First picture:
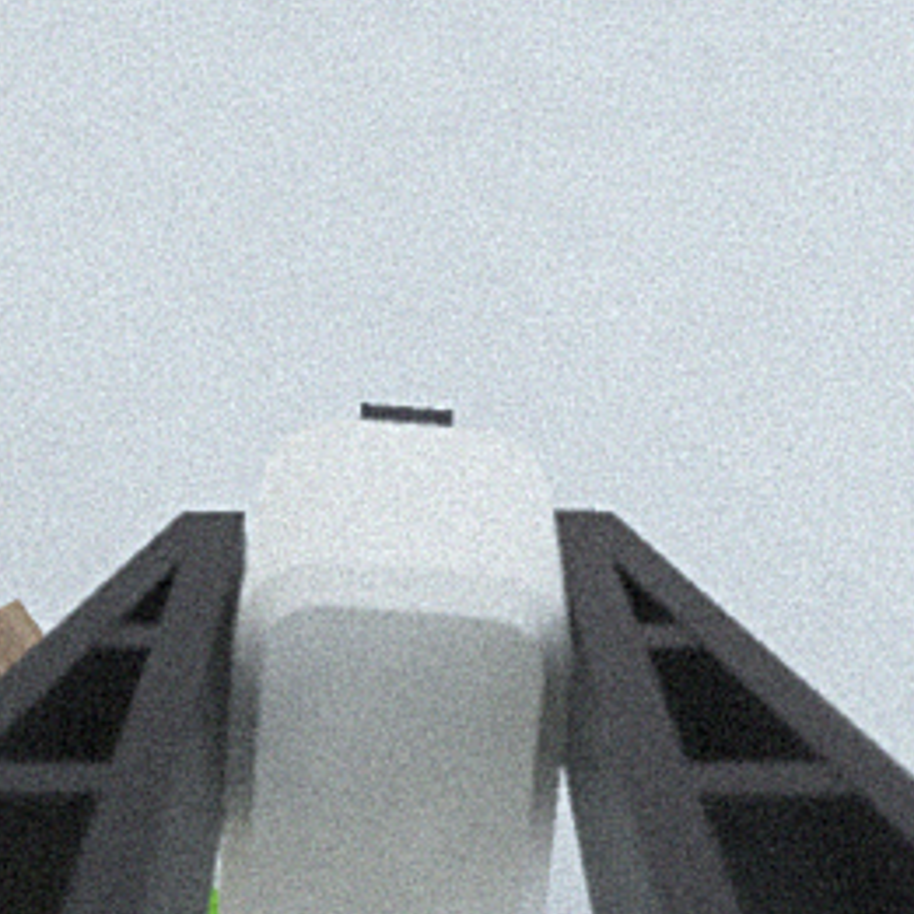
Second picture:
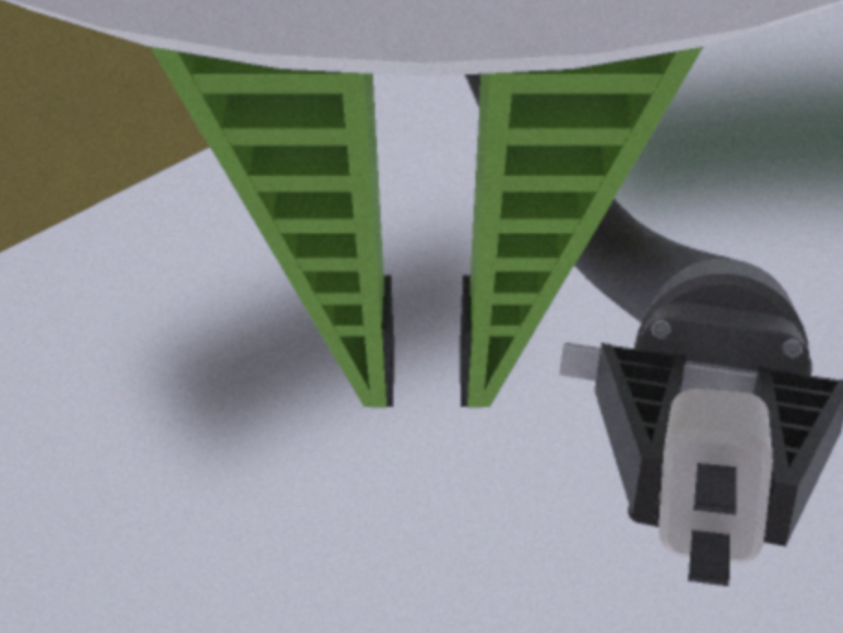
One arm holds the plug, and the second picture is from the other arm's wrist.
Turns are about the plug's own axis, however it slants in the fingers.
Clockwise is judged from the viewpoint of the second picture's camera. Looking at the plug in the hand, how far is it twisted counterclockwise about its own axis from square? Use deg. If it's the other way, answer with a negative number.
4.8
